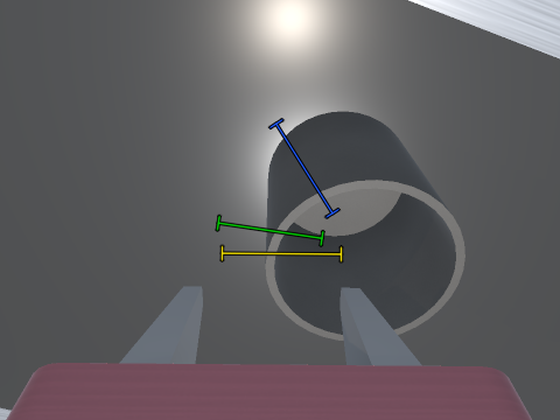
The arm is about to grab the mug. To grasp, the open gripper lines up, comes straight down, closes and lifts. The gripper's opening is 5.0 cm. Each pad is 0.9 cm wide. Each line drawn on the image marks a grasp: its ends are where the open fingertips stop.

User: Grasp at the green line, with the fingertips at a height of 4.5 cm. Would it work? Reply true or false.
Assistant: true
